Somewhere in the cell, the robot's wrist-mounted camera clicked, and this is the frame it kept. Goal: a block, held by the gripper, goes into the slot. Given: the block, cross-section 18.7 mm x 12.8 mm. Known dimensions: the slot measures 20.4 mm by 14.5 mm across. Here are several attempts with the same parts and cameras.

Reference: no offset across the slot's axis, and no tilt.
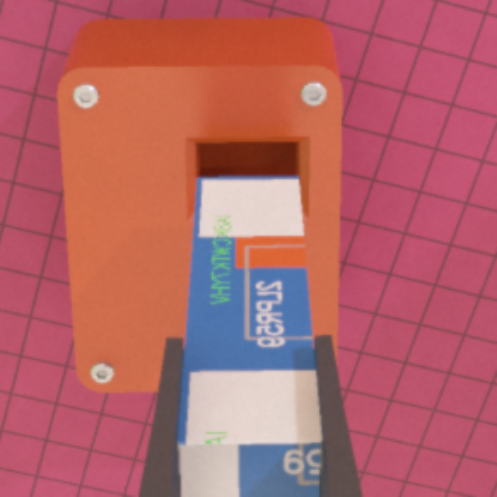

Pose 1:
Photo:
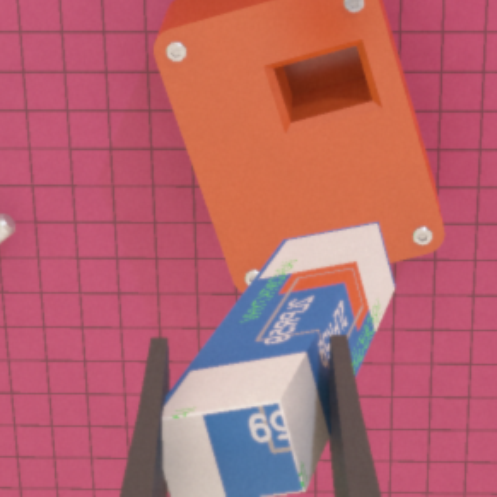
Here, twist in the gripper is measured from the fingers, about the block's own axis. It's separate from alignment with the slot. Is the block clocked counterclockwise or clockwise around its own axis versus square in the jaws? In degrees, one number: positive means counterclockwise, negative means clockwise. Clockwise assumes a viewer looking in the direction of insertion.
15
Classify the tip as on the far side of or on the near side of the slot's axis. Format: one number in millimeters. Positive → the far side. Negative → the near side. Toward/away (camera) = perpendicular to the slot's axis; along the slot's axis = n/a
9.2
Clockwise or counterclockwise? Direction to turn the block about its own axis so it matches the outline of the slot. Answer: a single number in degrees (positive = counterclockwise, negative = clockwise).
0
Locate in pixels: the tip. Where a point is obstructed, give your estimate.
(339, 262)

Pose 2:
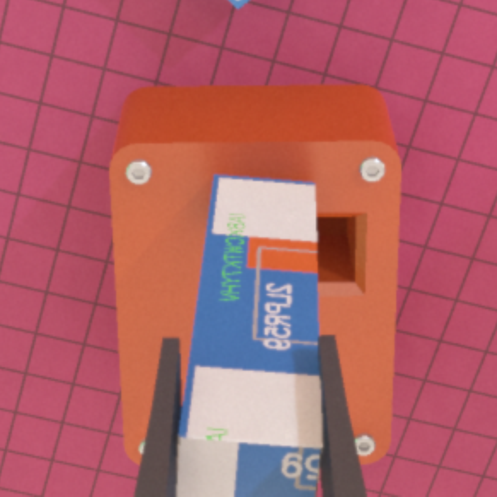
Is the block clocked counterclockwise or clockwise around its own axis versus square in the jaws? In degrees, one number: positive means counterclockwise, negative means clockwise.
-5
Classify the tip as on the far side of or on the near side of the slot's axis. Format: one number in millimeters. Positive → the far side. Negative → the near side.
-10.8
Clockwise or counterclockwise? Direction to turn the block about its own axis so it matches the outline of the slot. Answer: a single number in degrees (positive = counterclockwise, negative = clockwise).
5
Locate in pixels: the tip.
(261, 208)

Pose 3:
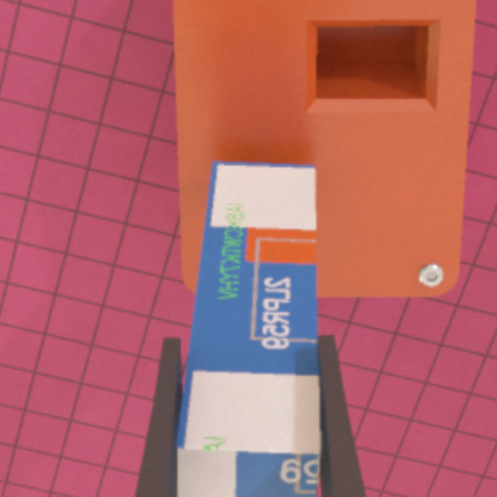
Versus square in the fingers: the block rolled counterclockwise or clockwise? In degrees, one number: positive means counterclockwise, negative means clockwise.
-2
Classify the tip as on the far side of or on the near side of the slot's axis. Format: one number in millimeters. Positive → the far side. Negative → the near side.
21.7
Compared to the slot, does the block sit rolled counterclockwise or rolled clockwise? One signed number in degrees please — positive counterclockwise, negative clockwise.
-2
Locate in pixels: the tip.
(262, 192)

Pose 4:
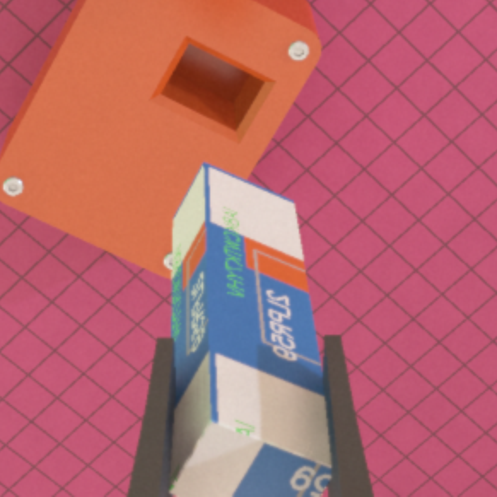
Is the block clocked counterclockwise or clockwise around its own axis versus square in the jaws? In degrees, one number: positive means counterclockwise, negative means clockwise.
-27
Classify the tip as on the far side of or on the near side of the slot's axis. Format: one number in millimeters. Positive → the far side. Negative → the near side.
-1.6
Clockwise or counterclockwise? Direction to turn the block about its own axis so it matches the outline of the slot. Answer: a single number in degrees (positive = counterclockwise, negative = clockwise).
-2
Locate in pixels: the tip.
(233, 208)

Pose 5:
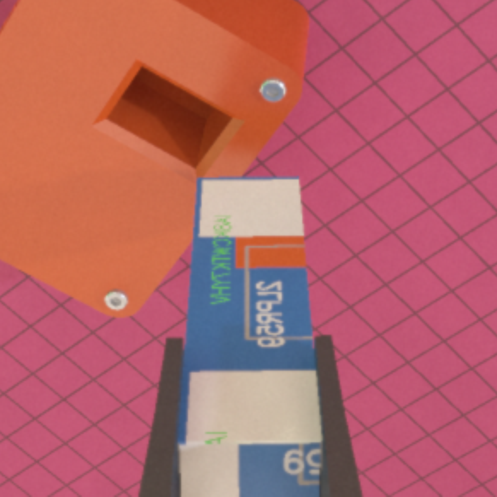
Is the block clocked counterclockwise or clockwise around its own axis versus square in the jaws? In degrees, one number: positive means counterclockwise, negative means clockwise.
0
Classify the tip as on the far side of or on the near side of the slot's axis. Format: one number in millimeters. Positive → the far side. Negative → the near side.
5.9
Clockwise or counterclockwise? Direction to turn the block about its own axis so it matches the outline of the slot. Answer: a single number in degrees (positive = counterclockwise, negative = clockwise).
-32
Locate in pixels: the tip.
(248, 207)

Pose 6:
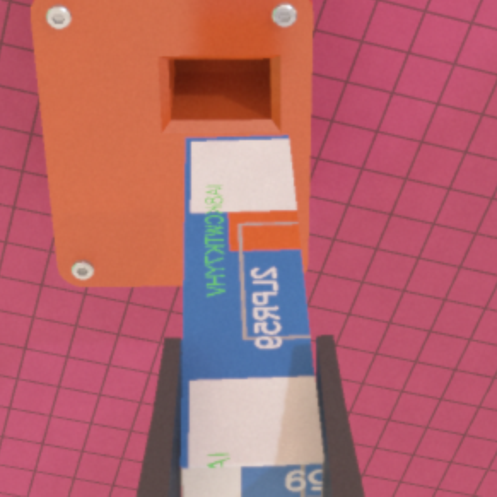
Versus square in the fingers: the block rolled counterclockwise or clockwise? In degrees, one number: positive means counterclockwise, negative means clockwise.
0
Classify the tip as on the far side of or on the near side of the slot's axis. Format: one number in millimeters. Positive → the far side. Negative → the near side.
0.6
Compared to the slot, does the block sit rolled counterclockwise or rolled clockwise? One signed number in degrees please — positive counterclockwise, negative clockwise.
0
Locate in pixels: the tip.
(237, 164)

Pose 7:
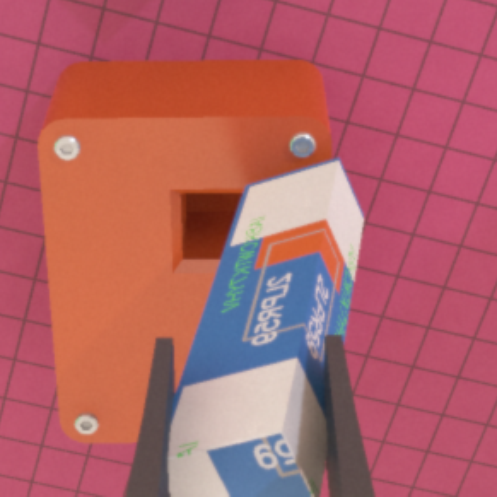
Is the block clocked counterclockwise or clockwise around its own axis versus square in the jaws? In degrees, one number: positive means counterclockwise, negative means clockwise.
22
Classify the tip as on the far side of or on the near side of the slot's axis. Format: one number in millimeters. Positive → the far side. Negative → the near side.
-7.1
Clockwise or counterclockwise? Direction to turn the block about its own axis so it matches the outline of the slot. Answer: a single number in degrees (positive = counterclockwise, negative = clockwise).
-22
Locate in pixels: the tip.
(304, 200)
